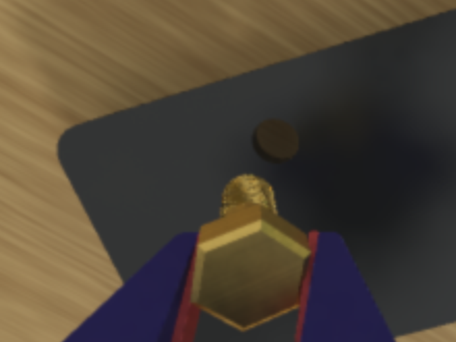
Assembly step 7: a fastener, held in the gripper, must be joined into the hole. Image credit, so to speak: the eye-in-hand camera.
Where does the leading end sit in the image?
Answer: (247, 197)
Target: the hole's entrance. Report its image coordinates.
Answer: (275, 141)
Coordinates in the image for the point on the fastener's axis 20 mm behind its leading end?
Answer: (250, 239)
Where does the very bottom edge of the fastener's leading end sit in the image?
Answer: (250, 219)
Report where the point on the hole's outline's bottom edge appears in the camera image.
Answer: (277, 163)
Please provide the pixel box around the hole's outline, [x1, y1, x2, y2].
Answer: [251, 118, 298, 163]
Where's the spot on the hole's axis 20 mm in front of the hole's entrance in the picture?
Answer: (249, 168)
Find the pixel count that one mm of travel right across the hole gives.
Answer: 4.2
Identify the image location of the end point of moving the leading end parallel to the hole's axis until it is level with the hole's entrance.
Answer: (277, 162)
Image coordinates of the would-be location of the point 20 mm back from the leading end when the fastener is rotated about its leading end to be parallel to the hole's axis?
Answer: (209, 242)
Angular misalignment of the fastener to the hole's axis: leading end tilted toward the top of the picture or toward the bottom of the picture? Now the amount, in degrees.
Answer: 0°
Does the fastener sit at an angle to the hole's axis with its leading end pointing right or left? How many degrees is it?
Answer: 18° left
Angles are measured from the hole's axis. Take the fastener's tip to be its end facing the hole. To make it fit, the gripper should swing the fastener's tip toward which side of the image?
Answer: Right
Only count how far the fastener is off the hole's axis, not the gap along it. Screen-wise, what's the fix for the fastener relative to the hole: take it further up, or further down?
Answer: Take it further up on the screen.
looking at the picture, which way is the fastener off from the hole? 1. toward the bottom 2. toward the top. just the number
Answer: 1
